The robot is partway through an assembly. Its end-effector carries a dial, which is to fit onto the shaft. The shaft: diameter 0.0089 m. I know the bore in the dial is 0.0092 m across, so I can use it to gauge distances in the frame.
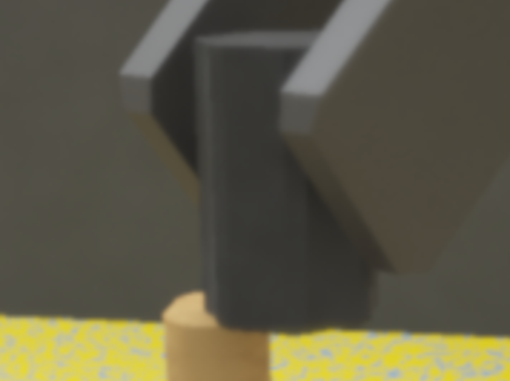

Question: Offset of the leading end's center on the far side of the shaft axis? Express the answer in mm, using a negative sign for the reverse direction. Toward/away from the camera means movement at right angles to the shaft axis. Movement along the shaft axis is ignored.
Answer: -5.7
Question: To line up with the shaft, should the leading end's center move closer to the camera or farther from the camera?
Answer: farther
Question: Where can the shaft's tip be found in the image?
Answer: [216, 301]
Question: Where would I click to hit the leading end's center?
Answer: [291, 314]
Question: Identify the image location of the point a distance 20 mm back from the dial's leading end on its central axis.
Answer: [289, 42]
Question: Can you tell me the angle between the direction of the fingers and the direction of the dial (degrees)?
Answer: 49.4°
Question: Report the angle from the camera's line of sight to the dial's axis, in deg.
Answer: 76.0°
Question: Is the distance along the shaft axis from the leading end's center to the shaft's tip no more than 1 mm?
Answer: yes
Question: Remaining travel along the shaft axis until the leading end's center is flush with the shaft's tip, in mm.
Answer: 0.2 mm
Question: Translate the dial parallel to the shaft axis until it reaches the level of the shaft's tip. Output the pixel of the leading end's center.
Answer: [291, 316]
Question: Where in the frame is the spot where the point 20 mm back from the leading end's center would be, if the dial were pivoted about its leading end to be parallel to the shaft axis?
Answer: [290, 41]
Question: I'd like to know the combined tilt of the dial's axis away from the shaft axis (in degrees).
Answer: 0.6°
